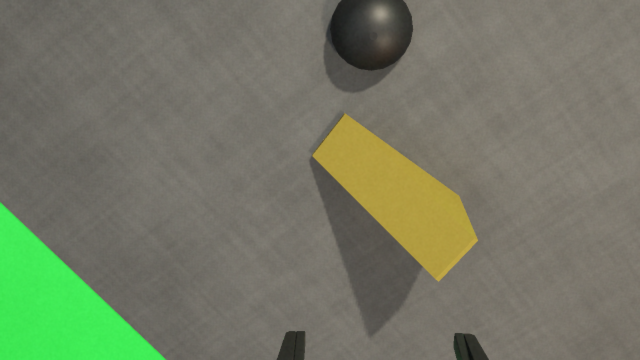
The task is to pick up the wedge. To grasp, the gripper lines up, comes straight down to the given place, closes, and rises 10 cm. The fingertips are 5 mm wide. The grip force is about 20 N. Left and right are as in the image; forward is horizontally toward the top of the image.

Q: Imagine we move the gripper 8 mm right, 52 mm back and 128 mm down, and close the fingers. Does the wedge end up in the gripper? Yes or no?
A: No
